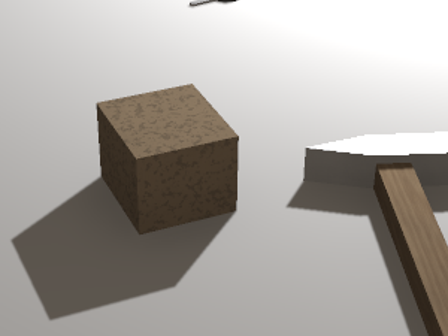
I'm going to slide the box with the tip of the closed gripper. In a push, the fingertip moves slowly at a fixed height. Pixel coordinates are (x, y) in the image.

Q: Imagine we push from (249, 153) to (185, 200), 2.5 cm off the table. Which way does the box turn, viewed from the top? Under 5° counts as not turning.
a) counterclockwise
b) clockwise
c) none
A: b
